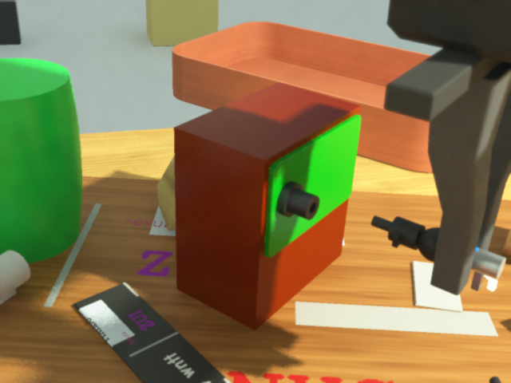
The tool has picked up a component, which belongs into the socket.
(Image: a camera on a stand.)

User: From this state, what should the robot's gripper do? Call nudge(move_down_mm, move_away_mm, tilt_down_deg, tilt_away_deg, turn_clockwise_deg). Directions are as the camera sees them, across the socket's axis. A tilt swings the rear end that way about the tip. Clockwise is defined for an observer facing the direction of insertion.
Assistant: nudge(3.7, 8.4, 0, 0, 0)
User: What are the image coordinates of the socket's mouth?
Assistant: (312, 208)
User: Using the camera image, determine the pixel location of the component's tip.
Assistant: (373, 220)
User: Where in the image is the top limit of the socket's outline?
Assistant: (314, 202)
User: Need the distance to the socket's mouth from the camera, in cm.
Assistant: 25.1 cm
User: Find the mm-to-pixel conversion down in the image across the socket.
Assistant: 2.6
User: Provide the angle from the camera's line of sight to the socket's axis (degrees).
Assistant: 65.2 degrees
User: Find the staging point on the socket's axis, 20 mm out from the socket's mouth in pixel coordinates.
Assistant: (358, 225)
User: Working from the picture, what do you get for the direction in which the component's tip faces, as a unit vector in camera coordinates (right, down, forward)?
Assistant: [-0.81, -0.32, 0.50]
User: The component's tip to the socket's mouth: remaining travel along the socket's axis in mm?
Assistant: 28 mm
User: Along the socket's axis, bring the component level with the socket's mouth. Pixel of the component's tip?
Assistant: (307, 195)
